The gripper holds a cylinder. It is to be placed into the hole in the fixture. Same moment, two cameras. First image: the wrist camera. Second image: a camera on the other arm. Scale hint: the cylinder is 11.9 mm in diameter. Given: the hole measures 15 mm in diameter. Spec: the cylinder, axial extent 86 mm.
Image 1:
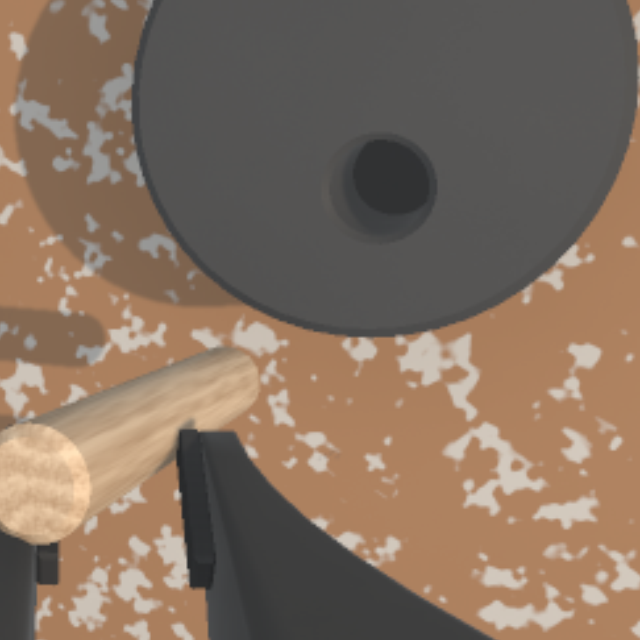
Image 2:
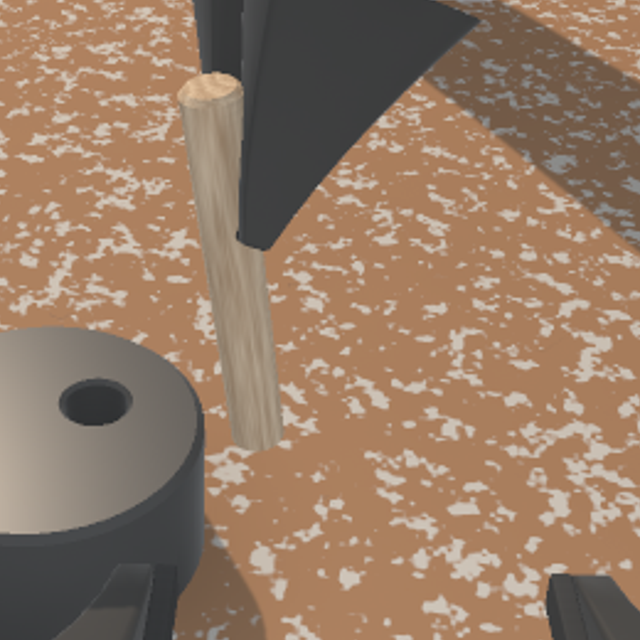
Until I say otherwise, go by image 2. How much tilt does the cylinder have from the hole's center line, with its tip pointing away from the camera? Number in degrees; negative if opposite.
1
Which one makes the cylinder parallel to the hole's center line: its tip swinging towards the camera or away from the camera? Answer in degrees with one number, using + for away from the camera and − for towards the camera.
-1
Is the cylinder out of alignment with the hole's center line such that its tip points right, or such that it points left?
Right
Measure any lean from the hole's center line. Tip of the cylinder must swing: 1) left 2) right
1
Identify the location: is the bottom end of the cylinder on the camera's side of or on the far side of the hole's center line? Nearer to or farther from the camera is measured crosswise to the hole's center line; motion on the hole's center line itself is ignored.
Camera's side
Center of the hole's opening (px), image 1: (377, 188)
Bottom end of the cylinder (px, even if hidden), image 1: (226, 380)
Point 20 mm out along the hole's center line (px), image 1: (362, 202)
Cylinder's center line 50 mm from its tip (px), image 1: (138, 427)
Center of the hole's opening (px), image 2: (95, 401)
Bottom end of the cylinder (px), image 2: (258, 436)
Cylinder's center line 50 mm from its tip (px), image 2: (233, 256)
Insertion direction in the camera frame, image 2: [-0.04, 0.73, 0.68]
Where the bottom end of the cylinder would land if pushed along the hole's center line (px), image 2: (258, 439)
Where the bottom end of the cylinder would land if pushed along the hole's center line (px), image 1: (227, 379)
